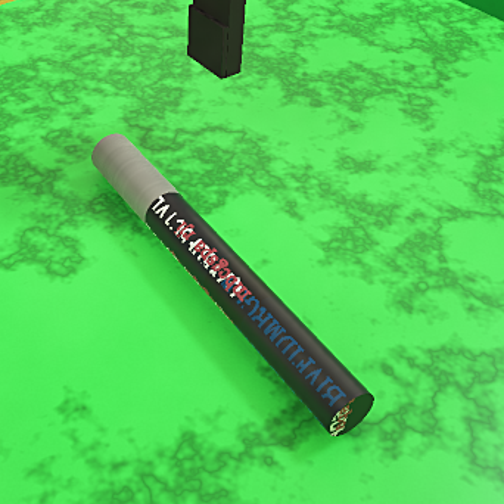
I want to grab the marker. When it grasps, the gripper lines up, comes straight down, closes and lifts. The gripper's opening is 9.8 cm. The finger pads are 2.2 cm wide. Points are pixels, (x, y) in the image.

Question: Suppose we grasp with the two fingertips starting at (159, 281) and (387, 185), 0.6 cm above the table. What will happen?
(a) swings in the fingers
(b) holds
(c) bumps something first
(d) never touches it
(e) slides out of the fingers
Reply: b
